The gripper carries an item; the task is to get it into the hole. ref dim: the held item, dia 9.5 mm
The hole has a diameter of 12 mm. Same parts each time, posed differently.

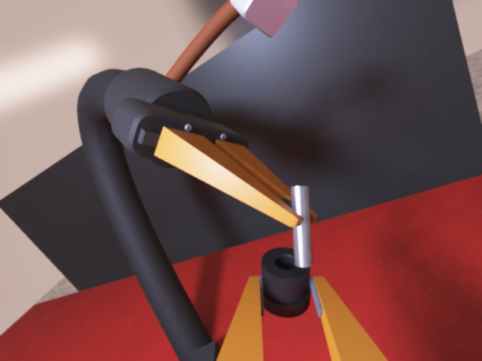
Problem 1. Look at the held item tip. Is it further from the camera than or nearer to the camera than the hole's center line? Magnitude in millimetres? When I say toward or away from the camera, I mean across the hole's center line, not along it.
nearer, 5.8 mm
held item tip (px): (303, 264)
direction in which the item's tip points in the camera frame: [0.03, 0.99, -0.10]

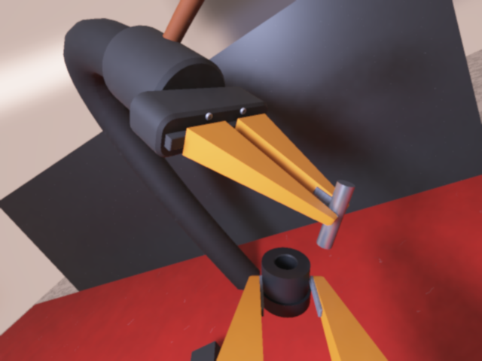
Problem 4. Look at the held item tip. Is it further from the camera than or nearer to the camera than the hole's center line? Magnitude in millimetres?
further, 20.8 mm
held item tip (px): (324, 244)
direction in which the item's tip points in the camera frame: [-0.18, 0.92, 0.36]

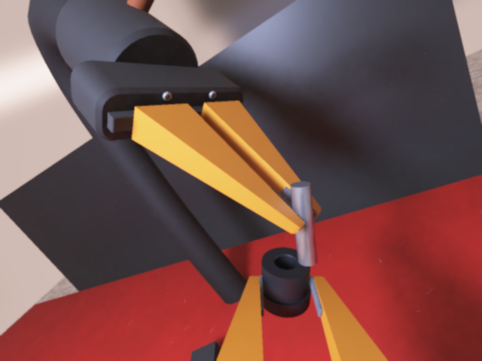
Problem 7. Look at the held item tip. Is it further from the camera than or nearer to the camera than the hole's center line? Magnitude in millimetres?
nearer, 7.0 mm
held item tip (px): (307, 260)
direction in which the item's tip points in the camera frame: [0.15, 0.96, 0.23]

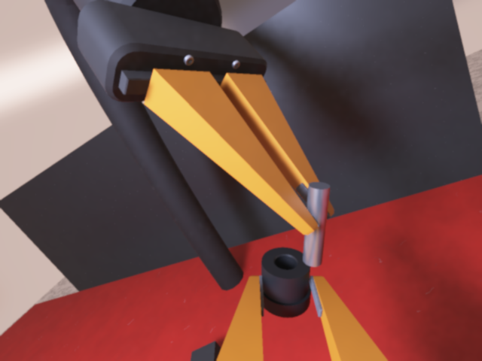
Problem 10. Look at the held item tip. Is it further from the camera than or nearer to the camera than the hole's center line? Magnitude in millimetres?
nearer, 6.8 mm
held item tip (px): (312, 260)
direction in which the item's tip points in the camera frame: [0.01, 0.95, 0.32]

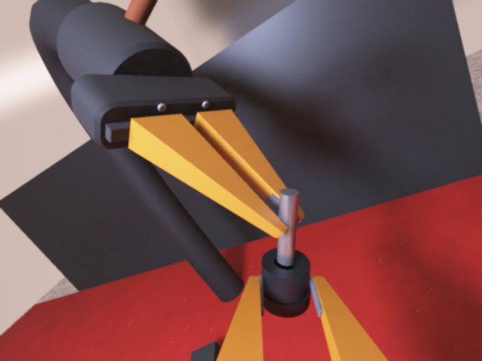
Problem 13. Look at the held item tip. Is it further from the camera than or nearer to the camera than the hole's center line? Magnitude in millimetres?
0.0 mm
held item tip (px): (285, 260)
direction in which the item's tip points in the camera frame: [0.01, 0.95, 0.32]
